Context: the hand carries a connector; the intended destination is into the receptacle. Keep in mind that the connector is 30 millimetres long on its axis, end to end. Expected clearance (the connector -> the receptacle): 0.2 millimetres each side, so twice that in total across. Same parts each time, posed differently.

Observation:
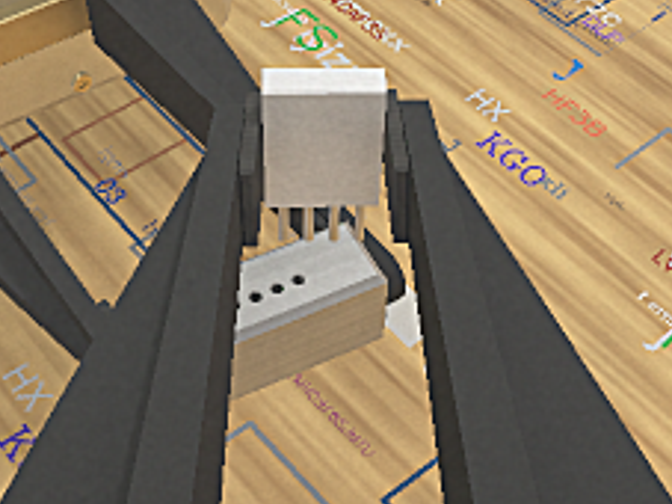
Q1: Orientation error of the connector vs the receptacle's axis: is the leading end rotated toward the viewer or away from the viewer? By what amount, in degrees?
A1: 0°

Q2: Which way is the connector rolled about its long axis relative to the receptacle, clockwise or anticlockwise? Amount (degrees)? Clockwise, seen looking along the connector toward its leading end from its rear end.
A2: Clockwise, 26°
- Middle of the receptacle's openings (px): [266, 292]
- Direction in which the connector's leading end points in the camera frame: [-0.01, 0.68, 0.73]

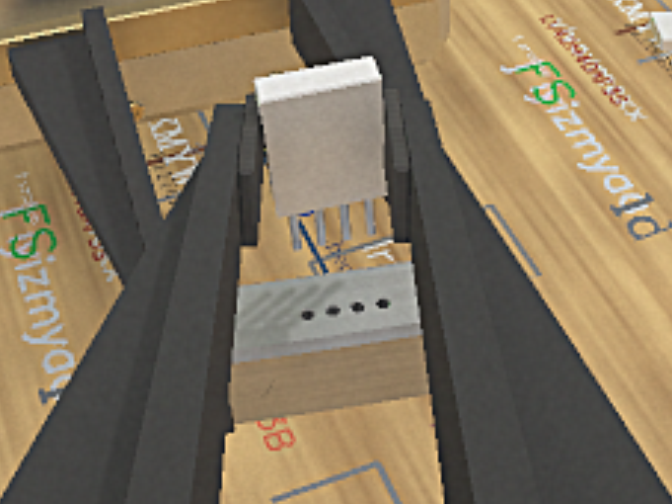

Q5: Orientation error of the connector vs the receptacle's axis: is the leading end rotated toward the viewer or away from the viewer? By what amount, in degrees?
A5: Away, 2°

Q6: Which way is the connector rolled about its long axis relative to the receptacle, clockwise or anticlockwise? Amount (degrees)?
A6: Anticlockwise, 2°
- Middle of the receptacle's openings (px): [345, 308]
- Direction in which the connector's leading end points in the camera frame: [0.07, 0.69, 0.72]

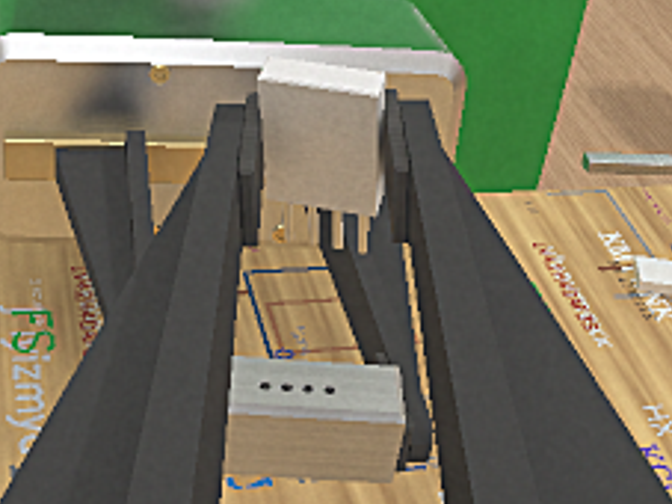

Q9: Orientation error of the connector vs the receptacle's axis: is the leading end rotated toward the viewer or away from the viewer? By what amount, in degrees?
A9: Away, 11°

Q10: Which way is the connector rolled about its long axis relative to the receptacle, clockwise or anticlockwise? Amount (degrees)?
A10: Clockwise, 15°
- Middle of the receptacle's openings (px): [297, 387]
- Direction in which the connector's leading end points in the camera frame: [0.02, 0.73, 0.69]

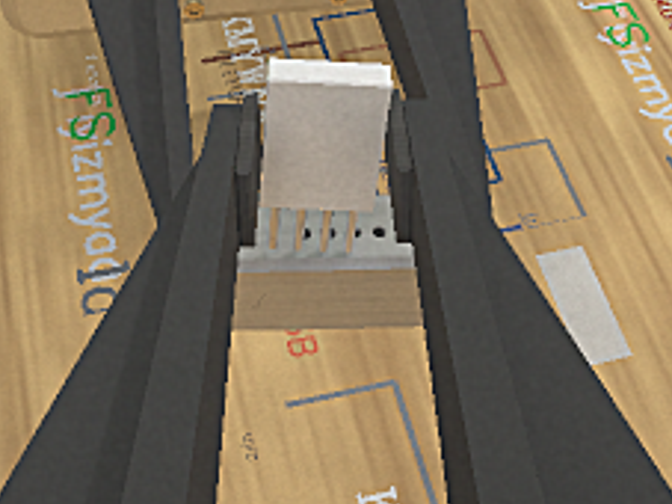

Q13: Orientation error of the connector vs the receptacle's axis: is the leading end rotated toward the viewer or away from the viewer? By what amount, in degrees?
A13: Toward, 8°

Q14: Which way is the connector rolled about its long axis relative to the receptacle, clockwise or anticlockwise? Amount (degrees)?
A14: 0°
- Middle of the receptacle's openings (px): [341, 232]
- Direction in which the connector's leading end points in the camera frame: [-0.09, 0.76, 0.65]

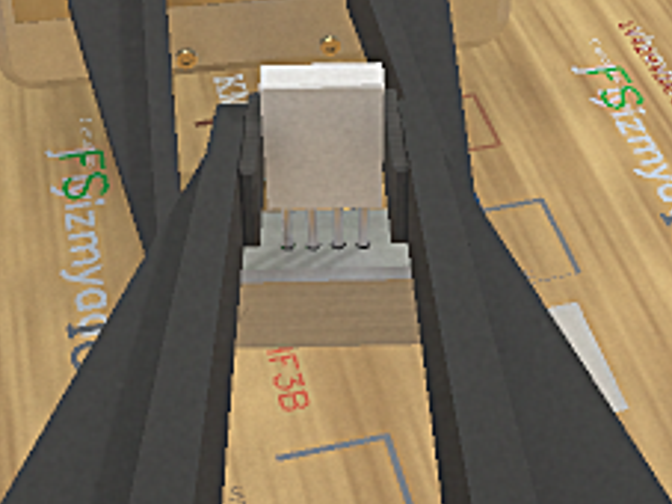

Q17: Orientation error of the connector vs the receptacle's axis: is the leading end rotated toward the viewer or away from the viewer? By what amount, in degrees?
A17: 0°

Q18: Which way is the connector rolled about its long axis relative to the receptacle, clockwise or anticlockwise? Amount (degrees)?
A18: 0°
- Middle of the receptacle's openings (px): [325, 244]
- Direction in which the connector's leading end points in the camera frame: [0.02, 0.73, 0.69]

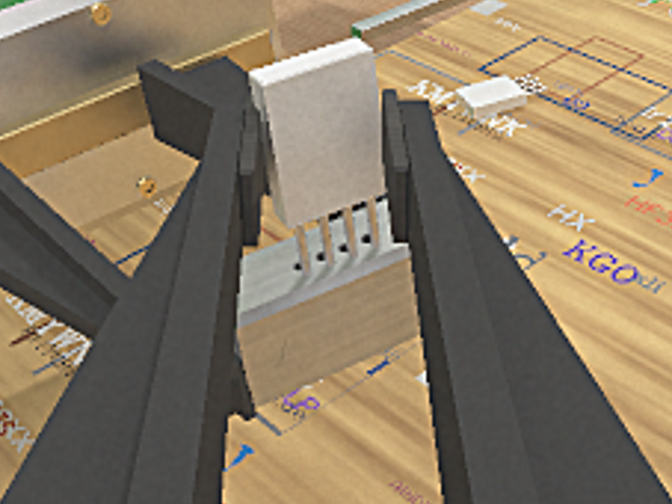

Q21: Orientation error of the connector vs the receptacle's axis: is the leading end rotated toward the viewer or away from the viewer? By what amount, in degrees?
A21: Toward, 2°

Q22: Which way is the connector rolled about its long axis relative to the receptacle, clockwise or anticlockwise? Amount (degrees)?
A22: Clockwise, 2°
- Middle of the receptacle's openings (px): [334, 251]
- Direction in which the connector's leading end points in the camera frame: [0.13, 0.85, 0.51]

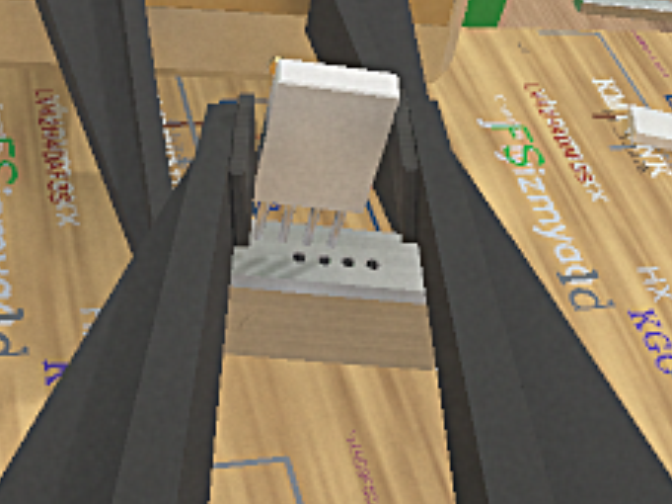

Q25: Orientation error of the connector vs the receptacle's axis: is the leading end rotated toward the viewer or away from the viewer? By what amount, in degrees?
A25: Away, 2°

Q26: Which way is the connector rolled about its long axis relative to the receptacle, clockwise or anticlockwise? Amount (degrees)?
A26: Clockwise, 1°
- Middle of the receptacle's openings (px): [336, 260]
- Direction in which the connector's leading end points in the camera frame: [-0.20, 0.70, 0.68]

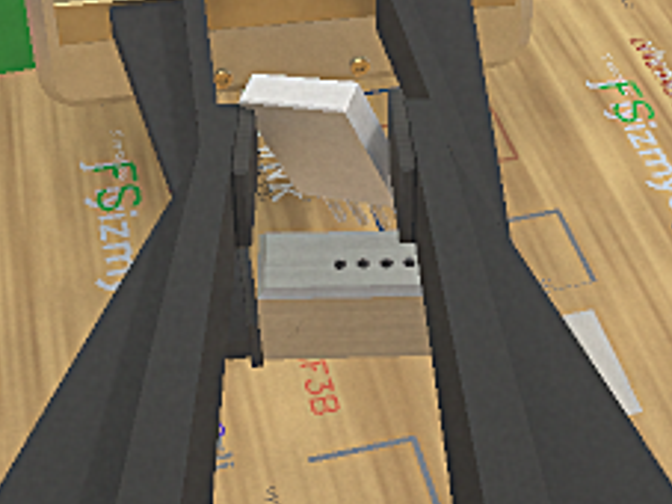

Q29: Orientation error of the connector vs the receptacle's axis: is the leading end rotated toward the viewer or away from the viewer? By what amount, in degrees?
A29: Away, 10°

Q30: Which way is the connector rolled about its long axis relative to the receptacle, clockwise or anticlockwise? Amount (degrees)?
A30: Clockwise, 25°
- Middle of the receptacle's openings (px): [374, 263]
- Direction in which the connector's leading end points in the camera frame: [0.35, 0.57, 0.75]
